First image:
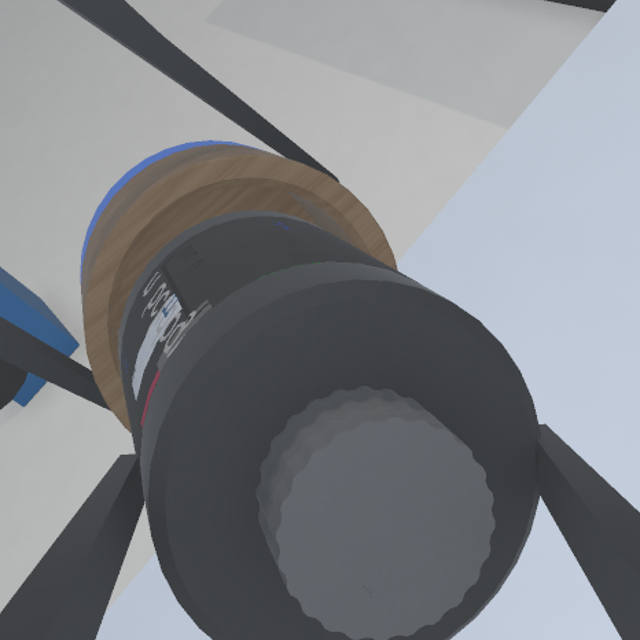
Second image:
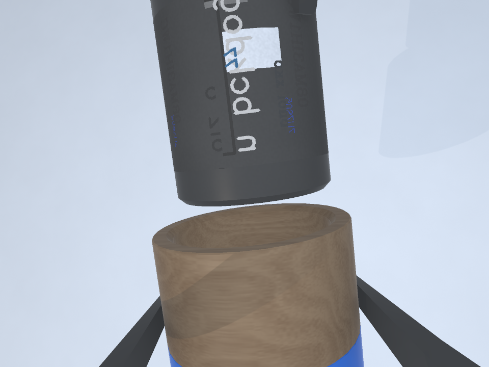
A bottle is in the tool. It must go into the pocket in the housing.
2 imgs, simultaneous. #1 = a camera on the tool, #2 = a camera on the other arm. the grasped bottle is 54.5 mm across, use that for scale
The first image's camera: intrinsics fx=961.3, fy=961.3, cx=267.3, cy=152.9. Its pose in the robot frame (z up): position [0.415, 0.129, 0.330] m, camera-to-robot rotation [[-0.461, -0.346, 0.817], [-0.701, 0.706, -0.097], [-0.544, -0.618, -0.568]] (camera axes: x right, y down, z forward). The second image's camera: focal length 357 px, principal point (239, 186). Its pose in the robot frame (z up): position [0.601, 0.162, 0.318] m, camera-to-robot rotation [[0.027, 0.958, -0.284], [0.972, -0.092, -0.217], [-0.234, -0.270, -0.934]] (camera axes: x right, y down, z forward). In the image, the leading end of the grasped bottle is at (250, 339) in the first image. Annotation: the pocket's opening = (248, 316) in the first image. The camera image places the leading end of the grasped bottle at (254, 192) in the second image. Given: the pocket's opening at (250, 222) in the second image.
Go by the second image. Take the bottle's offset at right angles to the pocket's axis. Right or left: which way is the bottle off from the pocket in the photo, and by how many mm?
Right, 2.7 mm
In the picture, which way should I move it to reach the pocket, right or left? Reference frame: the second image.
left
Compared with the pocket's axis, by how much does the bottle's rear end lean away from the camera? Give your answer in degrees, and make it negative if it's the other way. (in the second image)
0
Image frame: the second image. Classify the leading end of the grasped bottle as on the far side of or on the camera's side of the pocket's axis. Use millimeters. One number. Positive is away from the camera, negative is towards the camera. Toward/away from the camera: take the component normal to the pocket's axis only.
-0.2
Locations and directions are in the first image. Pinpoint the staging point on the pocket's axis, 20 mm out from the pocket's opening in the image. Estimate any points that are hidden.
(267, 340)
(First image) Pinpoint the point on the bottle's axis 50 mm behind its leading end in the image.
(310, 422)
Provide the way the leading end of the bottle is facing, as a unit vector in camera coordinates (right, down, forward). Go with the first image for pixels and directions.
[-0.20, -0.07, 0.98]
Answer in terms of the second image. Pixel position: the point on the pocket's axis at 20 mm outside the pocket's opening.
(243, 168)
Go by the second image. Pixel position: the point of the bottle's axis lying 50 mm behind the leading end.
(237, 50)
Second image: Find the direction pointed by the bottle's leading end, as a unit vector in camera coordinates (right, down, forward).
[0.12, 0.99, 0.11]
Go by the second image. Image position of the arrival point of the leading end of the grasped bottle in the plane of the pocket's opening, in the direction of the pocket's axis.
(257, 221)
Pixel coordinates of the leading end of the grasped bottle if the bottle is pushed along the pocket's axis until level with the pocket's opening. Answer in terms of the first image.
(241, 326)
